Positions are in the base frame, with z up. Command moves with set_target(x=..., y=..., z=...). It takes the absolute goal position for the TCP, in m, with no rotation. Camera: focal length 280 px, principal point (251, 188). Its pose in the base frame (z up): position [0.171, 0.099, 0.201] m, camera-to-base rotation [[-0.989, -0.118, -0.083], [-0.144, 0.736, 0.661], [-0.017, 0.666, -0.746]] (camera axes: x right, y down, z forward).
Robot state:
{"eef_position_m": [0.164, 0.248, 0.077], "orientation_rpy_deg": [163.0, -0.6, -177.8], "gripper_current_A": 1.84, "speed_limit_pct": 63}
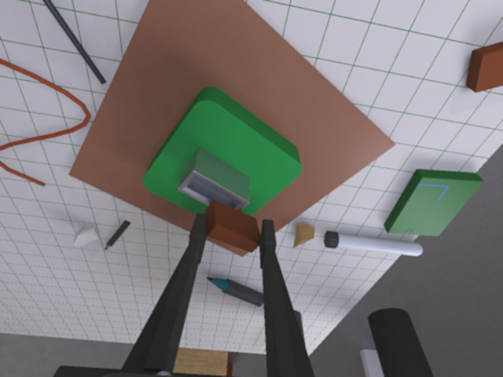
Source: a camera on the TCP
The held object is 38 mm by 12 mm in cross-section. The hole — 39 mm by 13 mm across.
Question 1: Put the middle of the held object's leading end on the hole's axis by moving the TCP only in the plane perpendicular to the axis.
set_target(x=0.178, y=0.236, z=0.077)
